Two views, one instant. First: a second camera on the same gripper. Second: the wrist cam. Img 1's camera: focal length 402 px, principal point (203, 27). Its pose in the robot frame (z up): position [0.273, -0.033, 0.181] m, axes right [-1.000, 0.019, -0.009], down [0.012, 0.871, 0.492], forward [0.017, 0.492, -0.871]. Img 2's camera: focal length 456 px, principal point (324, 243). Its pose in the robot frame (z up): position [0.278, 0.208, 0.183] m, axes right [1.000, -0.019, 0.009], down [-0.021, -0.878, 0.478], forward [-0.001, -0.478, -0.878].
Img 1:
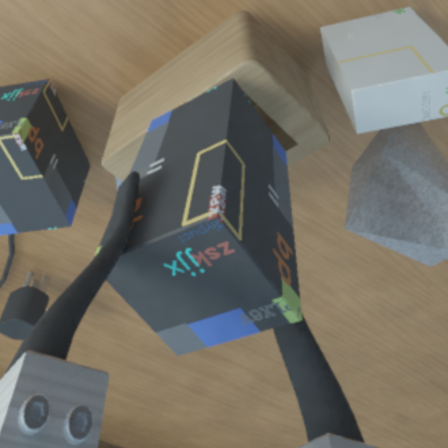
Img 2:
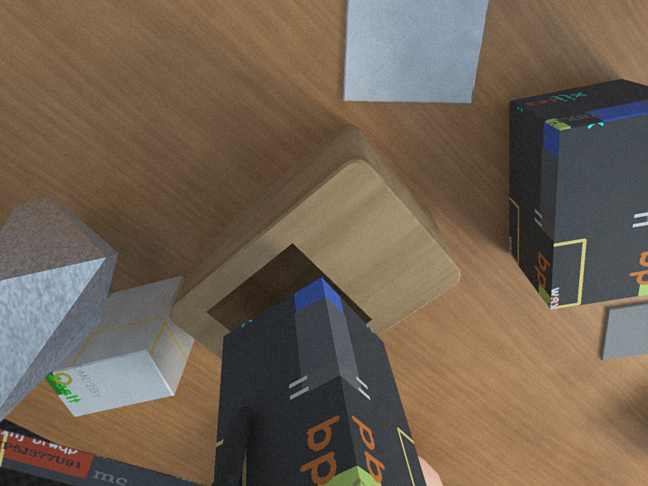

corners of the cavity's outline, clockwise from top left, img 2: (206, 311), (292, 242), (372, 319), (287, 377)
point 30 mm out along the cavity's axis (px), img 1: (235, 196)
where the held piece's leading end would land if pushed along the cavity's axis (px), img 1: (218, 128)
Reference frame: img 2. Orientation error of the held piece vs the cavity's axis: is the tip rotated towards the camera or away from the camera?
towards
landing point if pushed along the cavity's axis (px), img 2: (306, 330)
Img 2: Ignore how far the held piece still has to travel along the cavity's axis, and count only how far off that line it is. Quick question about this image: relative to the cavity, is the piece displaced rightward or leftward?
It's displaced rightward.
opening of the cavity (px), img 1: (231, 140)
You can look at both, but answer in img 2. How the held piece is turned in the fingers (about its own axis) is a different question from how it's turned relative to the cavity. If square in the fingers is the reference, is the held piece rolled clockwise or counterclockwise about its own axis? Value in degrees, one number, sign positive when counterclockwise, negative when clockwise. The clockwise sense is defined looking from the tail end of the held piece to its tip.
-23
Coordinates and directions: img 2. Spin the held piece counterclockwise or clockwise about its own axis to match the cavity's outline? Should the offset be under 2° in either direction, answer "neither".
counterclockwise
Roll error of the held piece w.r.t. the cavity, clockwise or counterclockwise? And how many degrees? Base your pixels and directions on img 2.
7° clockwise
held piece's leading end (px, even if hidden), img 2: (306, 338)
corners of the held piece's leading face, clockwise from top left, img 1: (153, 120), (233, 78), (284, 151), (205, 186)
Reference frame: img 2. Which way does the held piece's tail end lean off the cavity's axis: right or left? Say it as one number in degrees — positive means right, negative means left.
7
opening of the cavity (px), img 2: (289, 315)
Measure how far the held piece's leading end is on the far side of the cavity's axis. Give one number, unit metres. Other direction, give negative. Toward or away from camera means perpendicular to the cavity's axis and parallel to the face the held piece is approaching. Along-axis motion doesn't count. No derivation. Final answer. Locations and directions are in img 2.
0.0067
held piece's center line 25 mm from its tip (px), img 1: (212, 175)
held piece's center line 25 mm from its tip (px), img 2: (313, 395)
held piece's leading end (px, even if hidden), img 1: (218, 135)
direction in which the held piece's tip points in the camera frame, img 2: [-0.13, -0.59, 0.80]
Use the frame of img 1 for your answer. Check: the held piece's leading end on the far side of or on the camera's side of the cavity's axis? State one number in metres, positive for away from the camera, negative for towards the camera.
-0.0075
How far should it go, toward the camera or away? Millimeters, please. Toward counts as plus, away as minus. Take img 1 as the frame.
-7.5 mm
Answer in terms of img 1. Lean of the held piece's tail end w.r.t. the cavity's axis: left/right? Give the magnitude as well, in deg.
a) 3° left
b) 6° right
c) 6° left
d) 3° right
c
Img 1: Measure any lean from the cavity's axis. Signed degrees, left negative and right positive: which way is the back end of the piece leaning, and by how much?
-6°
